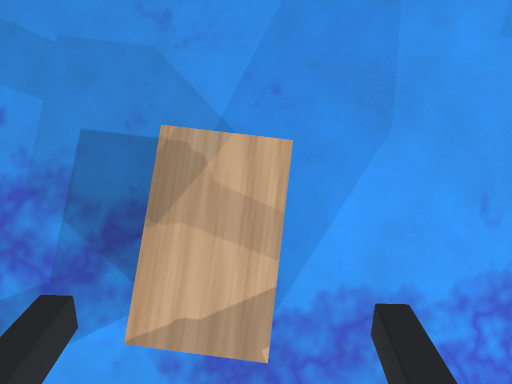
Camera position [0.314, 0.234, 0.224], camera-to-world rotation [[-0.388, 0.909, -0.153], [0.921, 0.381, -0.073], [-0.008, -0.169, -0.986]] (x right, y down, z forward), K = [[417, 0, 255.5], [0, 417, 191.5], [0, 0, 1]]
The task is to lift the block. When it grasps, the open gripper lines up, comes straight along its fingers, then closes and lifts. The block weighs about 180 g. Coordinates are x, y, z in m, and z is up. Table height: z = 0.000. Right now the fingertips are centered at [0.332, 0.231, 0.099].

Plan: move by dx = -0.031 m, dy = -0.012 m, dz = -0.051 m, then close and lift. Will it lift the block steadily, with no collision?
Yes

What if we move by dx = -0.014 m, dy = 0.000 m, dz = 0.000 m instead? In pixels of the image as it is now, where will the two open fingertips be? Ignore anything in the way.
[96, 268] and [388, 276]

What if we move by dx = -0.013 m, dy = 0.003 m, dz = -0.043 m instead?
[144, 271] and [361, 276]
